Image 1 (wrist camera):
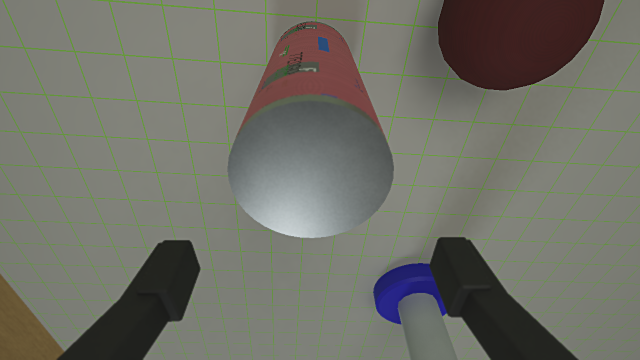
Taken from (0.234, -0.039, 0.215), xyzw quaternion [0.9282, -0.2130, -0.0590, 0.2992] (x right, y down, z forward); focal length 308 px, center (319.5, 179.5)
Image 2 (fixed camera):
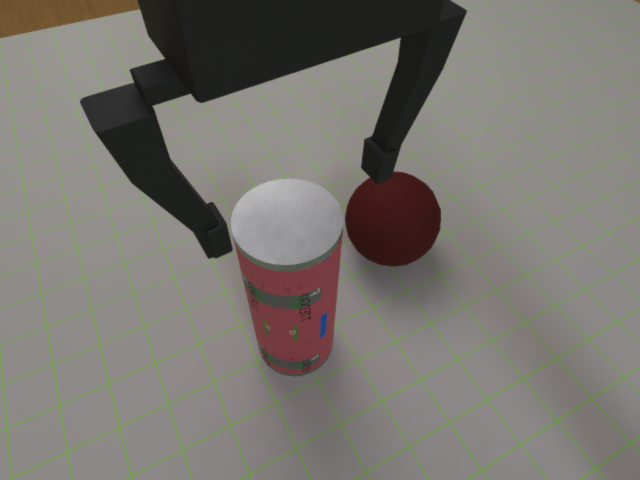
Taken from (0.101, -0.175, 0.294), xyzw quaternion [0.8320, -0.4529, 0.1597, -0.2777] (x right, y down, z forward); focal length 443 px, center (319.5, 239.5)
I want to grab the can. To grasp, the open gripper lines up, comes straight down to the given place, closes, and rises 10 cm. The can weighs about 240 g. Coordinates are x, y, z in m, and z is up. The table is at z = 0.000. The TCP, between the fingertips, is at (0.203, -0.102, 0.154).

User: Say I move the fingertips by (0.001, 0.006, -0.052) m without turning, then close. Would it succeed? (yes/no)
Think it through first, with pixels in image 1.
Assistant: Open fingertips: (228, 147) and (392, 146)
Their height above the table: 0.102 m
Way in: clear.
The fingers overlap it by 0.032 m from their tips.
Width at the pads: 0.052 m
Once gripped, the pads press on it about 5° from head-on.
Weight: about 240 g
Center of mass: (311, 101), 0.007 m horizontally from the middle of where it's gripped
The pads can hold that.
Answer: yes
